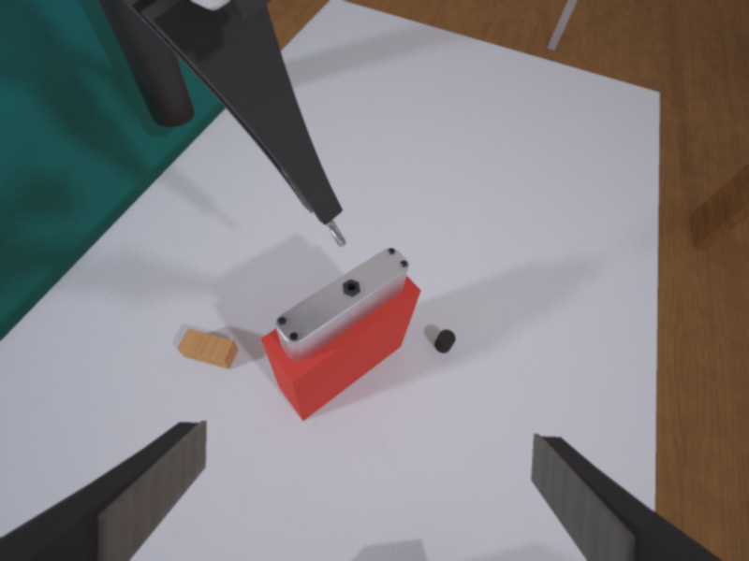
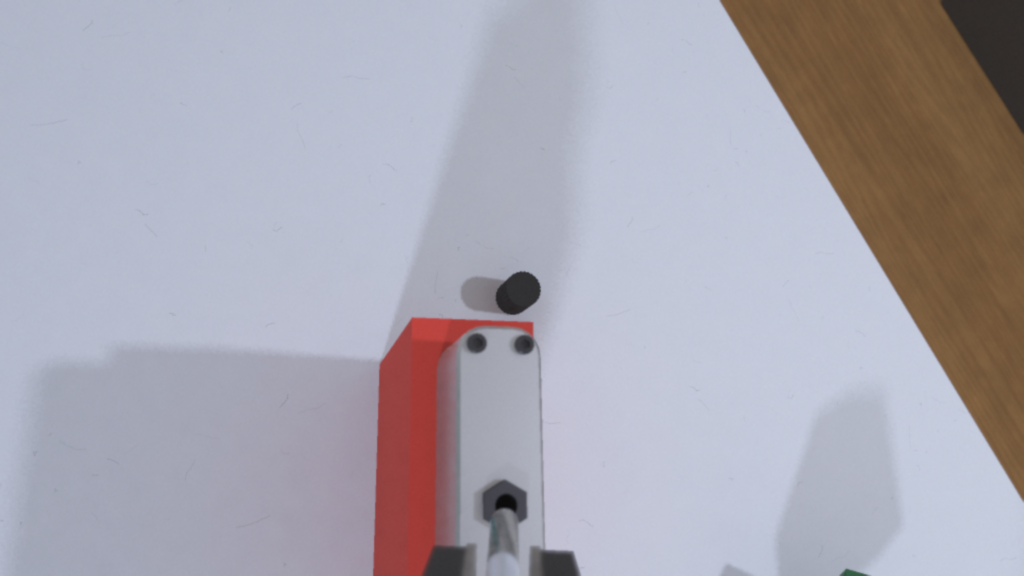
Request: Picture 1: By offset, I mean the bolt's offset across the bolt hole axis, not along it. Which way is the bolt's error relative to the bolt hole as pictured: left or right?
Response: Left
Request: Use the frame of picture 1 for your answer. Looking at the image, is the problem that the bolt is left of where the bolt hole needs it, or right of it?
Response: It's left of it.
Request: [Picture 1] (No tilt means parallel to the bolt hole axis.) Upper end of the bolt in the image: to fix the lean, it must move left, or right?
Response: right
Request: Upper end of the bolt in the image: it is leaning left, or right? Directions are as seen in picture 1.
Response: left
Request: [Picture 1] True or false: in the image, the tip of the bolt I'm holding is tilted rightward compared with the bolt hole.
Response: True
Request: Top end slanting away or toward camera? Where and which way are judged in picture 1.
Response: away
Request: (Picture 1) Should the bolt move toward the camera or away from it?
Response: toward
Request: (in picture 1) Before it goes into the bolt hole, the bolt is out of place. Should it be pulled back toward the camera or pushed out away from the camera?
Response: Pulled back
